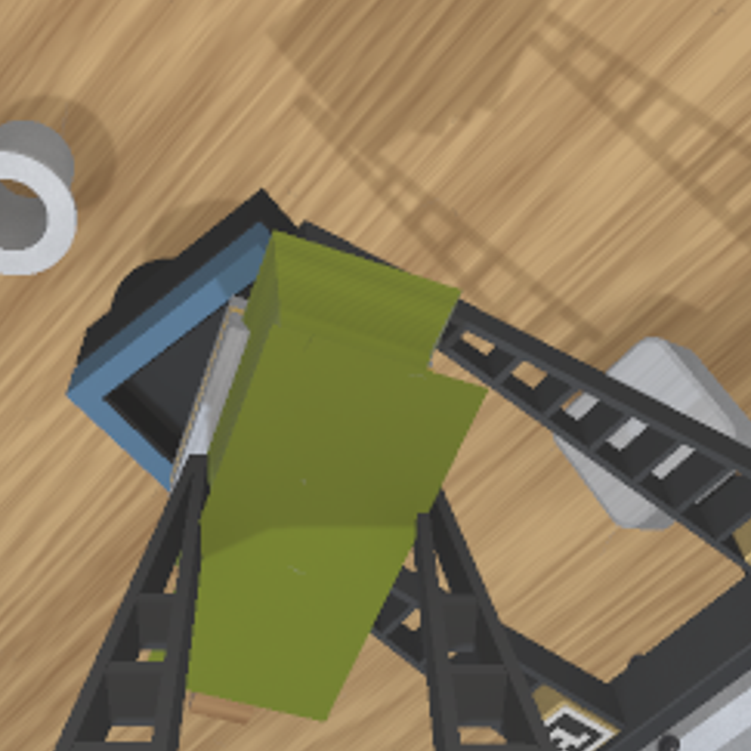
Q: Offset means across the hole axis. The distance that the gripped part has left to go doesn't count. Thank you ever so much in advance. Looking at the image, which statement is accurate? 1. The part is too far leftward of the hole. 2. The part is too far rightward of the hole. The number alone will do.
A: 2

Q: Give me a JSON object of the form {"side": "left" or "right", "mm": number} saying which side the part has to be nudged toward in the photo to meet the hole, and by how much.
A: {"side": "left", "mm": 7.8}

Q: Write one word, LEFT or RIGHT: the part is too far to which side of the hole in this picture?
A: RIGHT

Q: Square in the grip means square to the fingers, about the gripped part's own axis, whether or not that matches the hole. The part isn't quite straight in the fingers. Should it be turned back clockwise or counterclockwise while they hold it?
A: It should be turned back counterclockwise, 19 degrees.

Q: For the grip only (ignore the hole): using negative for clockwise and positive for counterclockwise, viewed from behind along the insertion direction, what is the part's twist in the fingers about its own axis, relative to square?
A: -19°

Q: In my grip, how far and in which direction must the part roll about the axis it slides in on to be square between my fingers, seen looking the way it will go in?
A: 19° counterclockwise

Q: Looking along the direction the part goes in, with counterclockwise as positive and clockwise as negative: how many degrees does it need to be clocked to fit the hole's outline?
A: -31°

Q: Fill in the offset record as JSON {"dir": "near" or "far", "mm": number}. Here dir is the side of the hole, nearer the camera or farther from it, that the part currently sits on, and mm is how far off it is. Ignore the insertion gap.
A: {"dir": "near", "mm": 7.3}

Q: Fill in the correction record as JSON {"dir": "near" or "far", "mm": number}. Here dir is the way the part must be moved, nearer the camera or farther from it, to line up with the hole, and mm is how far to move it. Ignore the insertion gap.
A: {"dir": "far", "mm": 7.3}
